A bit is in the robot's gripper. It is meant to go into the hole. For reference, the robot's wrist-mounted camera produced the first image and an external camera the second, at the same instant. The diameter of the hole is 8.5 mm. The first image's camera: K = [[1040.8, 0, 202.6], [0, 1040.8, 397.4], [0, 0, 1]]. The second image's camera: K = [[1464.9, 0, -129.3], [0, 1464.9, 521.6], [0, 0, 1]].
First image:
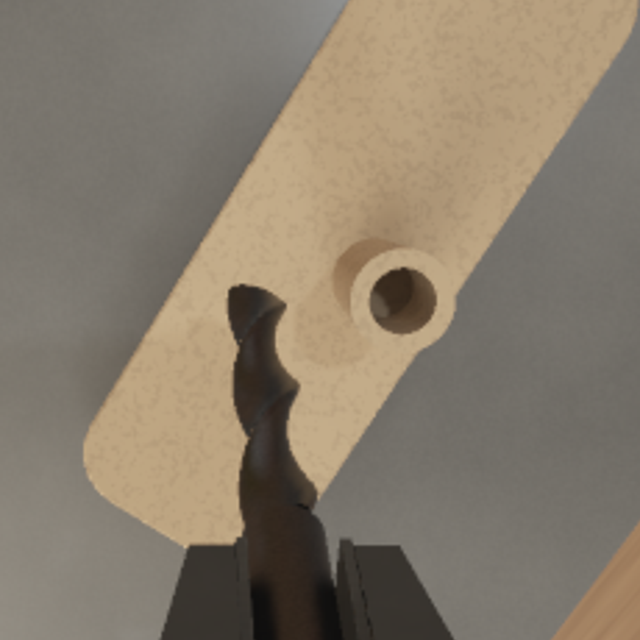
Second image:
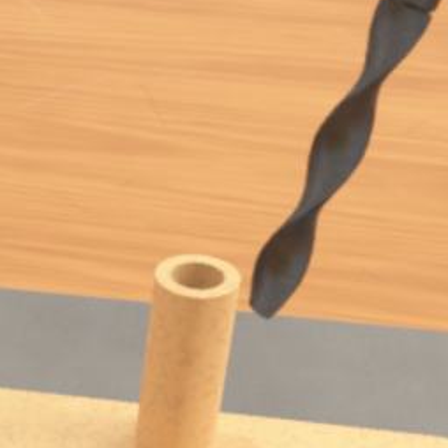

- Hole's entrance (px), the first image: (402, 301)
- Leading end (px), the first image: (256, 298)
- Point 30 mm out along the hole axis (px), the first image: (444, 331)
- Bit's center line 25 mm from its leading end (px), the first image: (268, 409)
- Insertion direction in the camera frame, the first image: [0.05, -0.19, 0.98]
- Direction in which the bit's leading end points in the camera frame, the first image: [-0.01, -0.54, 0.84]
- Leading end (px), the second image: (259, 309)
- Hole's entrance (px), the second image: (197, 275)
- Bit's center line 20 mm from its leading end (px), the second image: (321, 181)
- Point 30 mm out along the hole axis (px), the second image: (223, 94)
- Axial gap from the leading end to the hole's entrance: 4.7 mm
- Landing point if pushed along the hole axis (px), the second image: (255, 336)
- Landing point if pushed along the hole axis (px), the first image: (256, 295)

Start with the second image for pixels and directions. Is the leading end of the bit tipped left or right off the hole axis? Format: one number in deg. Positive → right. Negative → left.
-15.7

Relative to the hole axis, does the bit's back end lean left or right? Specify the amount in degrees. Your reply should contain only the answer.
15.7° right

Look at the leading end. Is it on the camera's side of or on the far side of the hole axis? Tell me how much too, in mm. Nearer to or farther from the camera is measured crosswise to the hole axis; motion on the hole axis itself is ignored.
15.8 mm to the camera's side

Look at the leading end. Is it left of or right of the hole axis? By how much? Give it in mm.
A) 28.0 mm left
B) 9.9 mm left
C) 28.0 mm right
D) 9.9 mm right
D

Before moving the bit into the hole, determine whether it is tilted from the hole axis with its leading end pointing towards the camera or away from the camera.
Towards

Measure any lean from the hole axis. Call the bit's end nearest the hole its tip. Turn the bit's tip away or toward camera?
away
